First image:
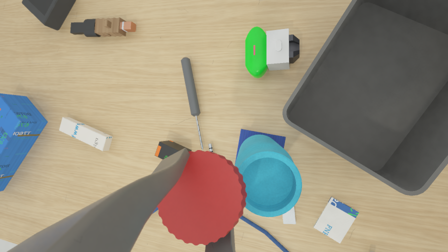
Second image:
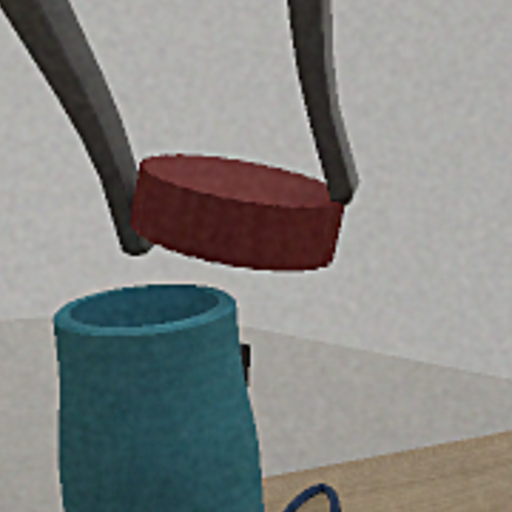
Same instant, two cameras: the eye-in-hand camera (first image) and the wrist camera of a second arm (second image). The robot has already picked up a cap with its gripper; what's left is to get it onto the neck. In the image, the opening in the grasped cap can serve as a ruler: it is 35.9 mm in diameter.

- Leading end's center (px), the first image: [206, 193]
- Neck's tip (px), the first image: [268, 184]
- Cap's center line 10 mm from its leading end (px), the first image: [199, 195]
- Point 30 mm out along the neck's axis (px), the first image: [274, 206]
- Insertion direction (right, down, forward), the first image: [0.10, -0.03, 0.99]
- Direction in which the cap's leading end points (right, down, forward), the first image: [0.24, 0.19, 0.95]
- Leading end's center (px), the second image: [230, 240]
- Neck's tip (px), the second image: [143, 306]
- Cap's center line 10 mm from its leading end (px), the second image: [239, 192]
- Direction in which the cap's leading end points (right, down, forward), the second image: [-0.14, 0.94, 0.30]
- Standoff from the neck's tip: 5.6 mm
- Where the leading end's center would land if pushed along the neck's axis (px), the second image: [232, 266]
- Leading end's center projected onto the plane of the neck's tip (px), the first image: [208, 190]

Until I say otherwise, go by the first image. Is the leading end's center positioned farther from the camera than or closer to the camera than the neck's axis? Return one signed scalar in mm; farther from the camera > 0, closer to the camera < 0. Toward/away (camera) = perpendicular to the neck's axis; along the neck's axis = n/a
8.7

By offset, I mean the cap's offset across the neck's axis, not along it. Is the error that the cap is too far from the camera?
Yes

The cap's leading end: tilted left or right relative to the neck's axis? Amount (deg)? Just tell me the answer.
10° right

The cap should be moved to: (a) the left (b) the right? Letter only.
b

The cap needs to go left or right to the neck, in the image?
Right

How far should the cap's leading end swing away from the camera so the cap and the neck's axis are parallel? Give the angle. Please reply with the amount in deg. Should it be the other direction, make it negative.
-12
